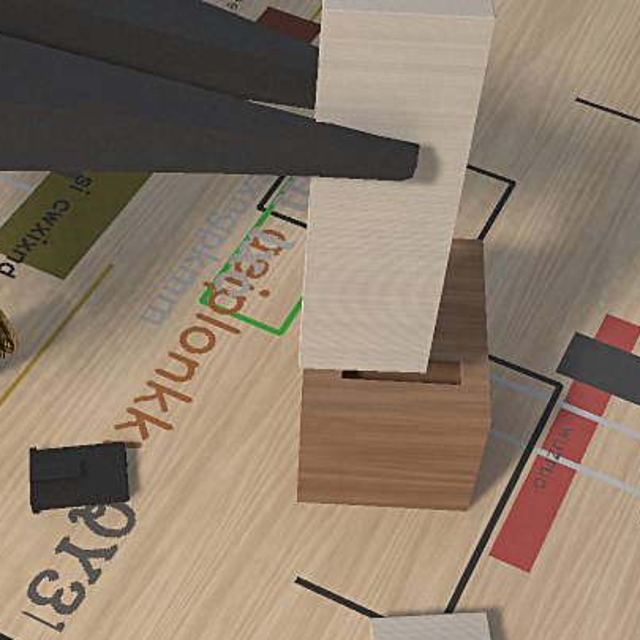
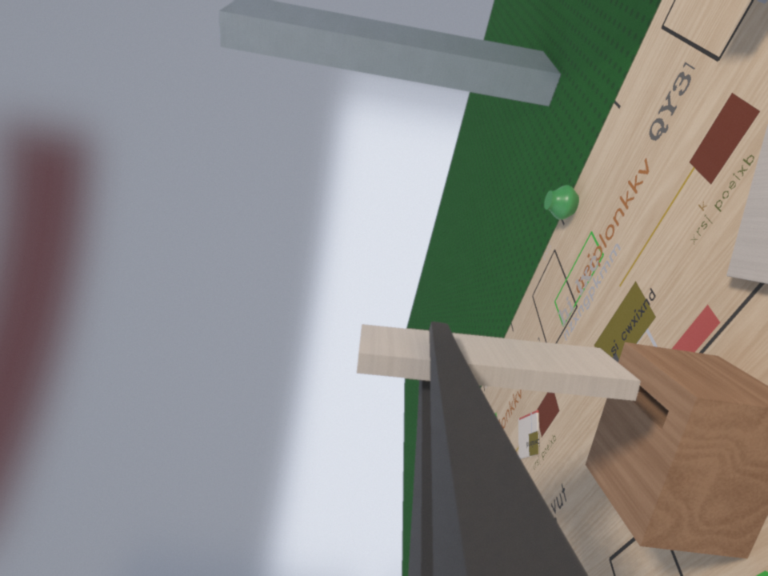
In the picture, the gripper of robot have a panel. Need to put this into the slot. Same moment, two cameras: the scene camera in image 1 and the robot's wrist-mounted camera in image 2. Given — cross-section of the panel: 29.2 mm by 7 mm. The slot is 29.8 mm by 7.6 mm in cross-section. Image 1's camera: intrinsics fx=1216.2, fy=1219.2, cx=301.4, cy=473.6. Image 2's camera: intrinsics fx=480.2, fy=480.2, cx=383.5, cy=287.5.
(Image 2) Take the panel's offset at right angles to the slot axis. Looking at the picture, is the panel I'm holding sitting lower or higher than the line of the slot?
higher
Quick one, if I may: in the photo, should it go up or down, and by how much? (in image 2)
Down, 8.5 mm
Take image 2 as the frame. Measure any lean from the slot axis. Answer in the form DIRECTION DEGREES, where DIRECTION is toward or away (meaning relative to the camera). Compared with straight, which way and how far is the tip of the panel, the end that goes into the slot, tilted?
toward 2
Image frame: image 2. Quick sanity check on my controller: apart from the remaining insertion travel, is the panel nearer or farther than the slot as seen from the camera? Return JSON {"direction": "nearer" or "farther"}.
{"direction": "nearer"}
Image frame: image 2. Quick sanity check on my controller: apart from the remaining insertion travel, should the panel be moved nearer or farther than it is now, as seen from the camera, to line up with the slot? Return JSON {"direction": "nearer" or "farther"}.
{"direction": "farther"}
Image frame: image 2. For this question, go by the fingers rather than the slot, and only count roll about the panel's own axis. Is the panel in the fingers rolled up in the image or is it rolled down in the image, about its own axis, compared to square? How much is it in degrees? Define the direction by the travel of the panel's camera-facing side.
up, 16 deg
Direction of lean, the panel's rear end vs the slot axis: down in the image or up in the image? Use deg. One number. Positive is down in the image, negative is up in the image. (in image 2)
2
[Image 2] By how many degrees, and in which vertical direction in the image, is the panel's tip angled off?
2° up
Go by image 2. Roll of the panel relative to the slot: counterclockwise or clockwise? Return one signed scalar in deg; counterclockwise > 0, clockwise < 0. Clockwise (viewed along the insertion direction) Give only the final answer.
2
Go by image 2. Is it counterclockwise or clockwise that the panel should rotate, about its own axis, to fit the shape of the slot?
clockwise
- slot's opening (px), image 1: (401, 369)
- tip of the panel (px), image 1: (362, 359)
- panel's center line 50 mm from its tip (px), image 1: (384, 191)
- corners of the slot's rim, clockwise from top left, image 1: (343, 354), (460, 360), (461, 384), (342, 377)
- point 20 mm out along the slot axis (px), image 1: (409, 316)
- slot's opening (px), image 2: (642, 399)
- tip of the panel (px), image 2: (616, 372)
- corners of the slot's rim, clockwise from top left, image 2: (625, 373), (668, 411), (661, 429), (620, 389)
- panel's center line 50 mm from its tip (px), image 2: (477, 358)
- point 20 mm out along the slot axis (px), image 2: (592, 392)
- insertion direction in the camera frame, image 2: [0.99, 0.15, 0.07]
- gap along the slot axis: 20.4 mm
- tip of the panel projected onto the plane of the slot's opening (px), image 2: (671, 380)
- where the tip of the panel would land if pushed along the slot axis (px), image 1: (356, 411)
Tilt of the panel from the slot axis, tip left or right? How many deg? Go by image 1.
left, 1 deg
